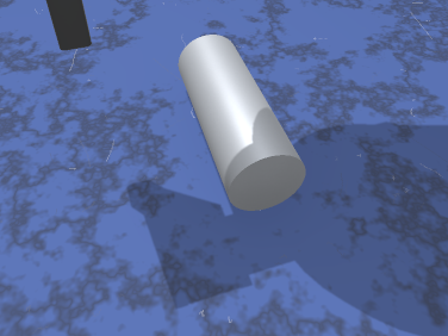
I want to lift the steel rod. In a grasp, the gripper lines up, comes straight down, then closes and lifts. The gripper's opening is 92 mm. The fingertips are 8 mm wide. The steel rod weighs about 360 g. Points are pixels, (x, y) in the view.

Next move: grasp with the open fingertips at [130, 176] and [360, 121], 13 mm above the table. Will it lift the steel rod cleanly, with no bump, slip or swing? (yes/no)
yes
